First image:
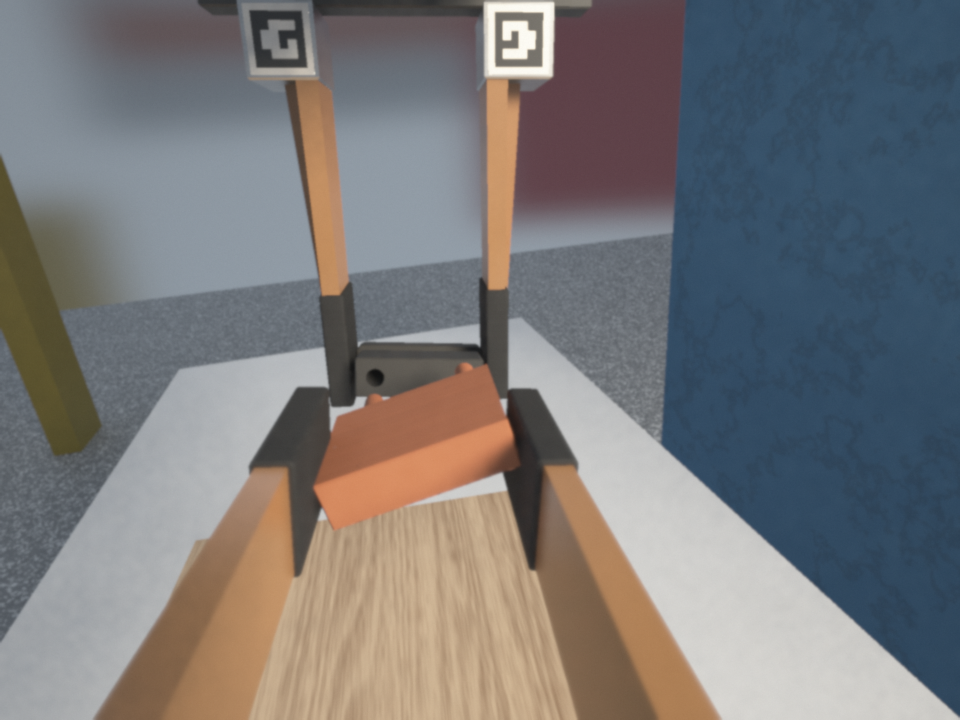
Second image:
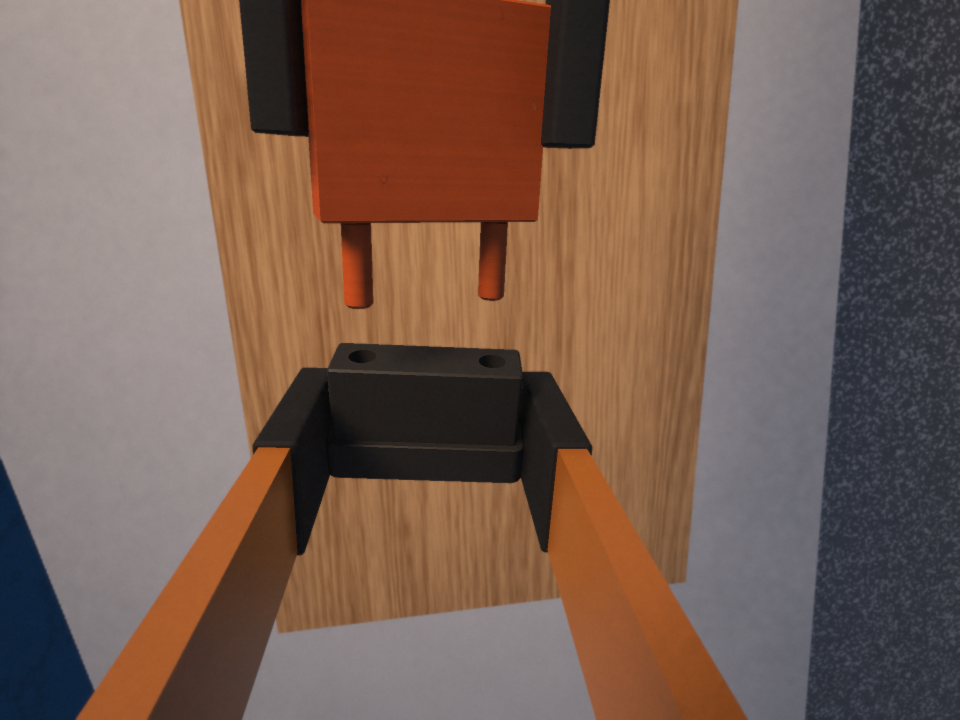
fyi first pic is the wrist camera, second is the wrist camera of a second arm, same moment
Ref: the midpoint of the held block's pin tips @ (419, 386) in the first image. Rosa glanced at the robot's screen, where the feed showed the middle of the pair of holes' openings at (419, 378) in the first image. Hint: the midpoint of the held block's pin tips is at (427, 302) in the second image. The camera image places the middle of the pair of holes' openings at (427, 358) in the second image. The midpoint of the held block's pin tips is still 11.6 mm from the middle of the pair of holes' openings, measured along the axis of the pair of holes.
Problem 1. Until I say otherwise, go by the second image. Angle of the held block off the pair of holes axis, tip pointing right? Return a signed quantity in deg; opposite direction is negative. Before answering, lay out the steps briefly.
Tip at (427, 302)
30 mm back along its center line: (428, 121)
If it were straight, that would be at (428, 122)
The difference has a component of 0.0 px right
At about 6.36 px/mm, that's 0.0 / 6.36 = 0.0 mm
Its rear end leans asin(0.0 / 30) = 0° that way
Answer: 0
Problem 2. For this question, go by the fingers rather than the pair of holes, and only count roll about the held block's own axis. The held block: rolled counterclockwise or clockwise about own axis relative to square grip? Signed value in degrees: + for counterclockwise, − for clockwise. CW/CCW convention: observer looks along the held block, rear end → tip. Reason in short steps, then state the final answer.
Across its tip, its midline runs from (345, 307) to (502, 297)
Square in the fingers, that would run from (345, 299) to (509, 304)
So it's rolled about 21° counterclockwise
Answer: 21
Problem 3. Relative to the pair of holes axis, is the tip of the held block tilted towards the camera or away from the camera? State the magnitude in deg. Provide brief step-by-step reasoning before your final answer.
If it were straight, the held block would be seen about 67° from end-on
It's seen about 75° from end-on
Its rear end leans 75 - 67 = 8° away from the camera, so its tip points towards the camera
Answer: towards, 8°
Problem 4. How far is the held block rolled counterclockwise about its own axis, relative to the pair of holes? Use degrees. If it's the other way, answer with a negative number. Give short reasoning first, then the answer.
Across its tip, its midline runs from (345, 307) to (502, 297)
Matched to the pair of holes, that would run from (345, 299) to (509, 304)
So it's rolled about 21° counterclockwise
Answer: 21
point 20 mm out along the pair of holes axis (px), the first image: (418, 393)
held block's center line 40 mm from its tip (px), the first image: (419, 457)
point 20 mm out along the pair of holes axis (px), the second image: (428, 257)
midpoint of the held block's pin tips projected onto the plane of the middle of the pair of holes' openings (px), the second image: (427, 358)
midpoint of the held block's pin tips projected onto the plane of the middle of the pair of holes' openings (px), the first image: (419, 378)
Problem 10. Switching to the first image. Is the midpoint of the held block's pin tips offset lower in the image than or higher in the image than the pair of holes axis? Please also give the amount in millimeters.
0.0 mm
